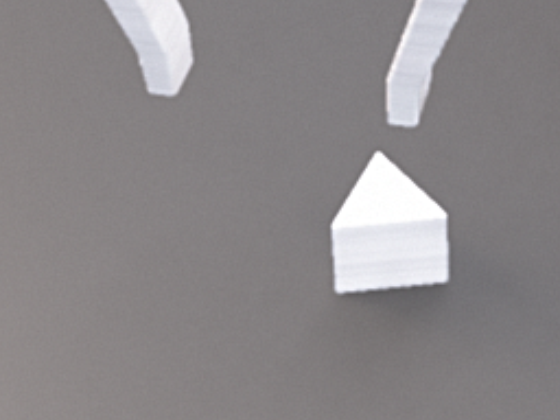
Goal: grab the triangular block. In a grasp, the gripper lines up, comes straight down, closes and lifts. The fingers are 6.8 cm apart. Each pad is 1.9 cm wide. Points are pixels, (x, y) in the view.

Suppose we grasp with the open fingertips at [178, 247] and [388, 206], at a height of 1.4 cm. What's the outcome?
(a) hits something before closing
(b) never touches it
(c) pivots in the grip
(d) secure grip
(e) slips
a
